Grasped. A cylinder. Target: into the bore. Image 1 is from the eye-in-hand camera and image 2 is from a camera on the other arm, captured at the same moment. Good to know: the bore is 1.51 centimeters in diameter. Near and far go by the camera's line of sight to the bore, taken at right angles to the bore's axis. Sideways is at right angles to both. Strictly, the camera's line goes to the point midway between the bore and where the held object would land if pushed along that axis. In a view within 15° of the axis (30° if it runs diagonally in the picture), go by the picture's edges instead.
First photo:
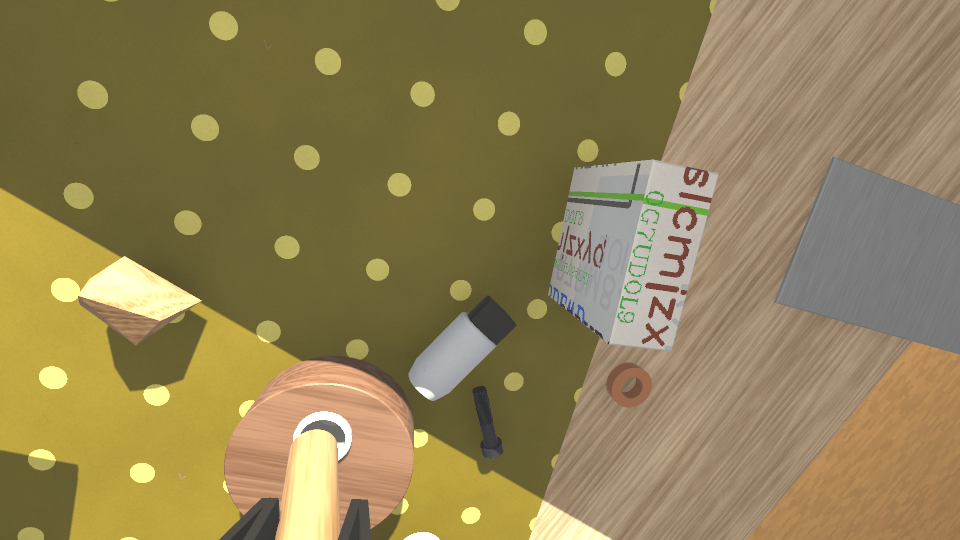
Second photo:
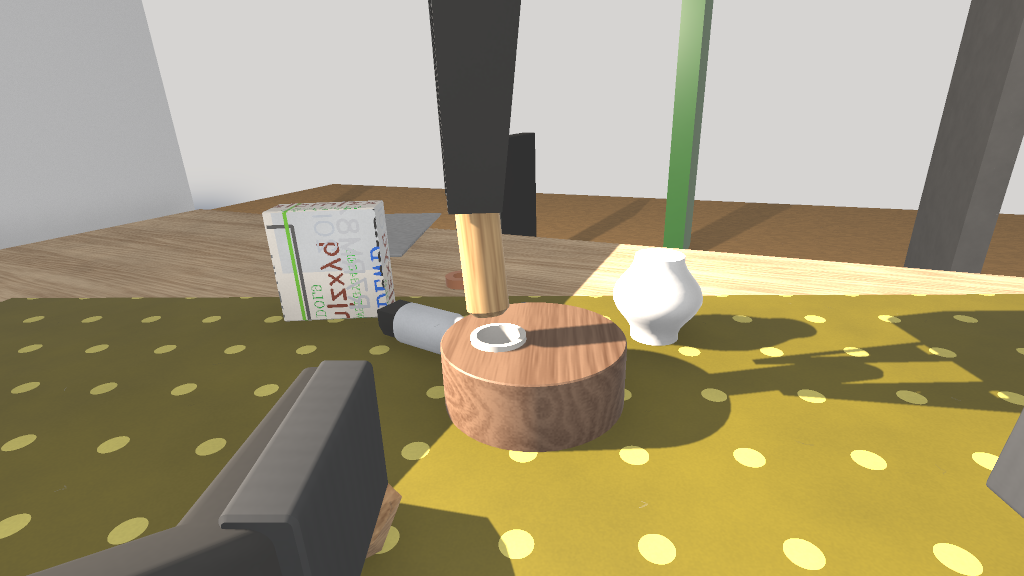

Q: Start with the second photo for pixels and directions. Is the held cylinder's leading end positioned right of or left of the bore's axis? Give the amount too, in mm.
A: 2.8 mm left
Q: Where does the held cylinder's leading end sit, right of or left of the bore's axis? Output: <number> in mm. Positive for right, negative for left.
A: -2.8
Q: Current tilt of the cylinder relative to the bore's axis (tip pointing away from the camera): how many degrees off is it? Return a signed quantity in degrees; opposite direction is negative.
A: -10
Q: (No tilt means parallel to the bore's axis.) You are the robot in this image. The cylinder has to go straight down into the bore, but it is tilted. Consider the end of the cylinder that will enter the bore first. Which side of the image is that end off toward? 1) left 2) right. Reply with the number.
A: 2
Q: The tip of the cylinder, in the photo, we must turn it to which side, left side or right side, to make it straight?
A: left
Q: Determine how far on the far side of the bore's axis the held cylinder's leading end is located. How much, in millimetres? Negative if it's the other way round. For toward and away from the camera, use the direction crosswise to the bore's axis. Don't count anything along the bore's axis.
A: -1.2
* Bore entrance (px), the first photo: (322, 440)
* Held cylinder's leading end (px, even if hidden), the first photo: (314, 447)
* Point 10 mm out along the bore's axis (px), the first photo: (316, 458)
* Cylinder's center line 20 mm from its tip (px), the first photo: (311, 487)
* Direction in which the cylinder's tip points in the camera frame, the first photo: [-0.34, -0.16, 0.93]
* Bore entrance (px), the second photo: (498, 334)
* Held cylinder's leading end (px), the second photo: (488, 313)
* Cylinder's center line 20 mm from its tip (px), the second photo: (482, 254)
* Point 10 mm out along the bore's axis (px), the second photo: (497, 307)
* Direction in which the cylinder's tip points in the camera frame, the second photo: [0.10, 0.98, 0.18]
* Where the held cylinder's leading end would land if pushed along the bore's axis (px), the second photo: (490, 336)
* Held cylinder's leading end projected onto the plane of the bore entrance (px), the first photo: (319, 432)
